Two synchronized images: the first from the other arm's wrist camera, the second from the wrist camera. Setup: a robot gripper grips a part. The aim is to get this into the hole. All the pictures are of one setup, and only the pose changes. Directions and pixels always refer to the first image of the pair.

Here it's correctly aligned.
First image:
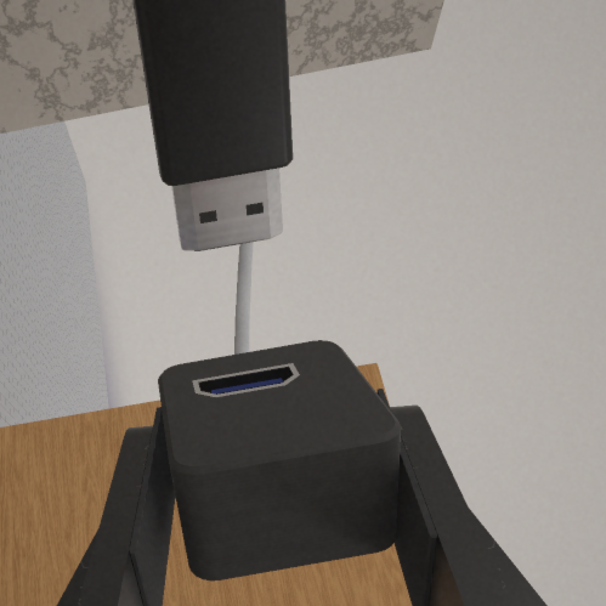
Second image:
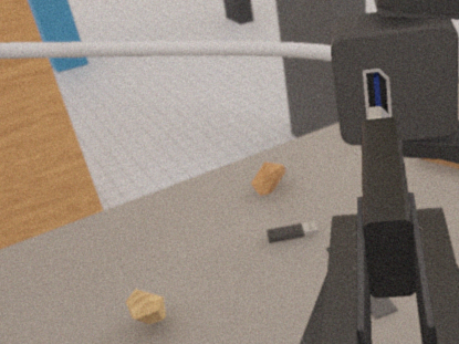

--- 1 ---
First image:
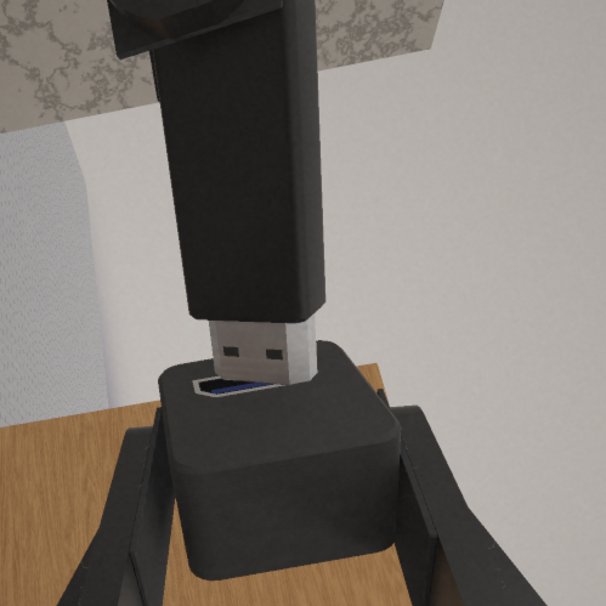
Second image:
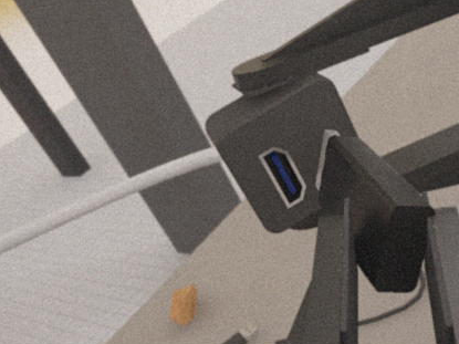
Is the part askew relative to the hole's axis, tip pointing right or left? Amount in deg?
0 deg
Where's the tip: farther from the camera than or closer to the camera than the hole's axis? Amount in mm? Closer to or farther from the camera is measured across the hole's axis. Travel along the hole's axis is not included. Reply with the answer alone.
closer, 10.4 mm
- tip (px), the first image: [262, 376]
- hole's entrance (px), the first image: [246, 381]
